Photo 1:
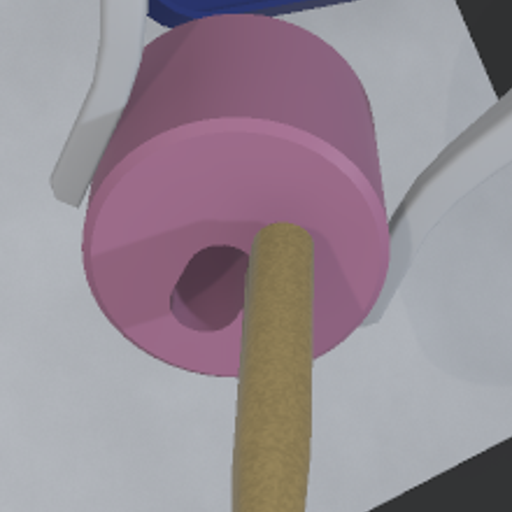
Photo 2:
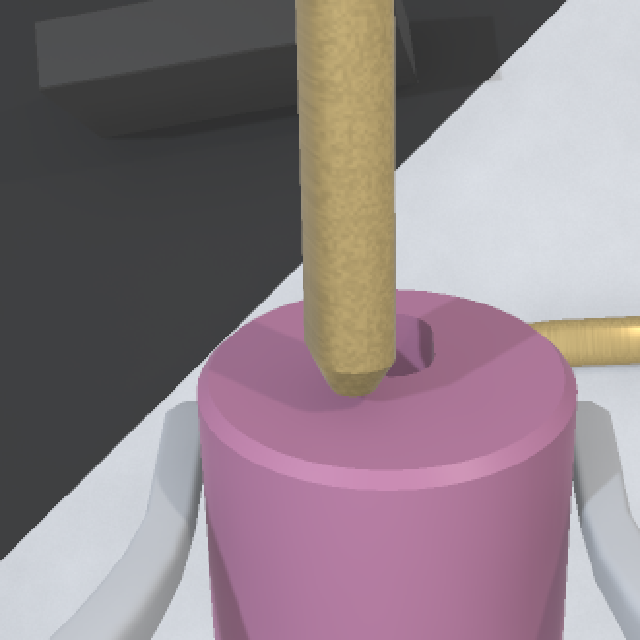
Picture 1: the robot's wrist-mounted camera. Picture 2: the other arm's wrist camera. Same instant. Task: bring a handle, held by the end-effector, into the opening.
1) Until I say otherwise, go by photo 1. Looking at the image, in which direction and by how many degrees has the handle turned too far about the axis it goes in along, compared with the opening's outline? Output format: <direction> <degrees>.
counterclockwise 18
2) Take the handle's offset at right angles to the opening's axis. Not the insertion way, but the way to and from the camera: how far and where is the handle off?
9 mm too close to the camera
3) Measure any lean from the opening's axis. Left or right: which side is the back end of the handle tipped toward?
Left
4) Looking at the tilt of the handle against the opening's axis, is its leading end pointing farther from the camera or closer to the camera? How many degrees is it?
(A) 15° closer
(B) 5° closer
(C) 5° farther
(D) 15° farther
B
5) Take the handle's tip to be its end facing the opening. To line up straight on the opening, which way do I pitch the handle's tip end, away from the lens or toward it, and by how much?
Away from the lens, 5°
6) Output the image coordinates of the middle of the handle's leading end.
(280, 246)
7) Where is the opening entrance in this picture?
(213, 289)
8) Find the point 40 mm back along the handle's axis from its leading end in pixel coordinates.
(271, 441)
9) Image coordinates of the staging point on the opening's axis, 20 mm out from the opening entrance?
(210, 371)
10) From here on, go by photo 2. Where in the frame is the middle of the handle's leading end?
(349, 379)
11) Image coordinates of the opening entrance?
(390, 343)
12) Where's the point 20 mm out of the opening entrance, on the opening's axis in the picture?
(389, 193)
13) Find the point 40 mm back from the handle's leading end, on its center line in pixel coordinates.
(343, 30)
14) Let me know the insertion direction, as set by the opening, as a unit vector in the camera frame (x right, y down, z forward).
[0.02, 0.93, 0.37]
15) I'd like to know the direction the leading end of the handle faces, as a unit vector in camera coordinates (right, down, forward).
[0.02, 0.96, 0.28]
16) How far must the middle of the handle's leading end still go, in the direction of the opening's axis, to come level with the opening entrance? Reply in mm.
2 mm
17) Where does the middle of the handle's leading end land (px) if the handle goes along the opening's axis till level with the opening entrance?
(350, 395)
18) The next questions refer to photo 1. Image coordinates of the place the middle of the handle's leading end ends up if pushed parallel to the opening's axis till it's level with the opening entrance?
(280, 238)
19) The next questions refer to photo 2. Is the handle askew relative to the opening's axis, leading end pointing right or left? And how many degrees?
0°
